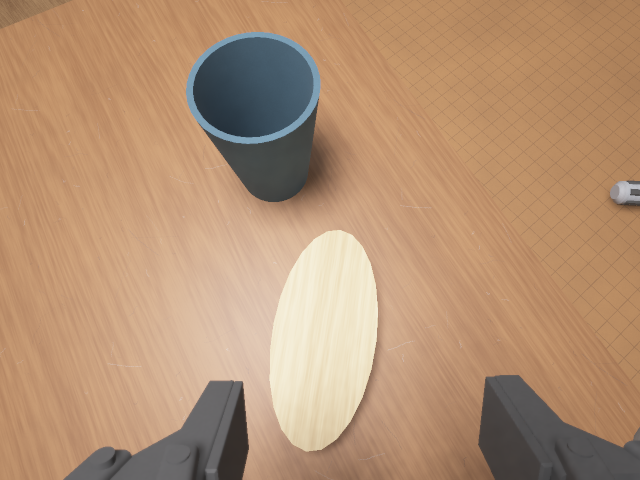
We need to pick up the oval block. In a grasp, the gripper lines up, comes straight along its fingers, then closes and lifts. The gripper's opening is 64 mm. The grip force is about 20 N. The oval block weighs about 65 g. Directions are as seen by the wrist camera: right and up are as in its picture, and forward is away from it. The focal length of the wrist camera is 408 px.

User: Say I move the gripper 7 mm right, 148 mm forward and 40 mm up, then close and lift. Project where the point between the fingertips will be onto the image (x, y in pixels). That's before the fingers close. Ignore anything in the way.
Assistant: (350, 251)

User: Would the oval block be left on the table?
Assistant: Yes
